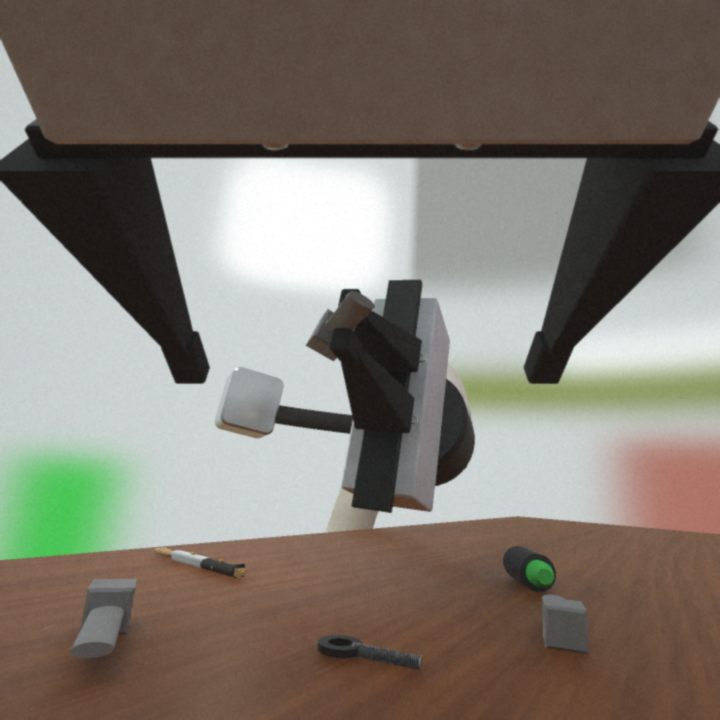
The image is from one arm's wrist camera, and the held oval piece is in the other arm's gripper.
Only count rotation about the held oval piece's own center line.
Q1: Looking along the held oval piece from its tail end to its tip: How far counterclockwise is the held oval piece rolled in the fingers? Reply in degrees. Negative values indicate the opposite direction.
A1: 15
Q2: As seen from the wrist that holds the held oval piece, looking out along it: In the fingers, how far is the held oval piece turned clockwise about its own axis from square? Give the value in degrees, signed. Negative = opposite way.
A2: -15
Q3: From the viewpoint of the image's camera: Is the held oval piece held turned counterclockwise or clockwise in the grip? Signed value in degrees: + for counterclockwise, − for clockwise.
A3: -15
